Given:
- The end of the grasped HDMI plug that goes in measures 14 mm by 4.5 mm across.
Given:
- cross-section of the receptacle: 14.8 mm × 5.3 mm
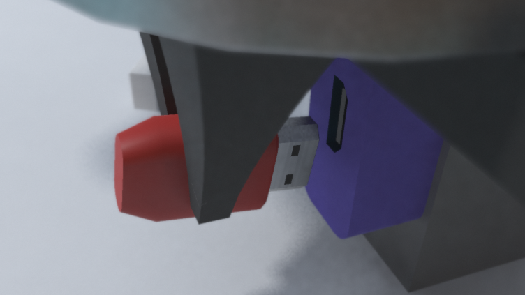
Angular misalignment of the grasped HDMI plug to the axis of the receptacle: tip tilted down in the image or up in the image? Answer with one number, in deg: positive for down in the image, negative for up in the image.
+7.0
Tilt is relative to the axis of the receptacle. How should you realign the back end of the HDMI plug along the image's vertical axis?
Tilt it down
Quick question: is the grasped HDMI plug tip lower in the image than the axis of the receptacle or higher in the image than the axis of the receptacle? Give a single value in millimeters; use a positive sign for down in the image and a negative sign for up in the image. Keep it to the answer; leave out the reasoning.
+5.5
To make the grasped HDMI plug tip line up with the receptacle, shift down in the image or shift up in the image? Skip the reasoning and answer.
up
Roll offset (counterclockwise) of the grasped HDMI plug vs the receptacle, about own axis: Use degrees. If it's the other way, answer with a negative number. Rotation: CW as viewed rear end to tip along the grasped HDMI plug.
0.0
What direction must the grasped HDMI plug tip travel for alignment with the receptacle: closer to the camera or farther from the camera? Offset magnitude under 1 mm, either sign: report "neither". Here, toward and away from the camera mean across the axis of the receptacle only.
closer
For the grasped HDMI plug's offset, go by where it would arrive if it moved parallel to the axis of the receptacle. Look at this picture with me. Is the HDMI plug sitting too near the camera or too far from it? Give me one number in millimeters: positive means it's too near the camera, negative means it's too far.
-2.5 mm
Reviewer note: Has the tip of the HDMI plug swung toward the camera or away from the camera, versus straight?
The tip has swung 5.4° away from the camera.
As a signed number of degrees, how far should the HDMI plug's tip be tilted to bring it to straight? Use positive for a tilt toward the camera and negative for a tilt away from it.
+5.4°
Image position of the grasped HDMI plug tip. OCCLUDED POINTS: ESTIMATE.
(308, 155)
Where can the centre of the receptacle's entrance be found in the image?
(337, 117)
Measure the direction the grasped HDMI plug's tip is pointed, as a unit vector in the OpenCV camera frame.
[0.95, -0.08, 0.29]
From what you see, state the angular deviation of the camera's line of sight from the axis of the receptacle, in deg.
63.2°
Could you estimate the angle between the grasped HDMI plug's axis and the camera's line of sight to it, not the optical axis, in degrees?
61.5°
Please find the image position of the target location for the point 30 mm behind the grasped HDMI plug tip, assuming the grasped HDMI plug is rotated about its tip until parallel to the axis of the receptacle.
(145, 193)
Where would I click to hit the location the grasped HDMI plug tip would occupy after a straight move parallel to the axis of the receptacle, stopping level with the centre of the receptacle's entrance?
(337, 149)
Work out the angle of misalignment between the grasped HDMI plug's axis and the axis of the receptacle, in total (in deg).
8.8°
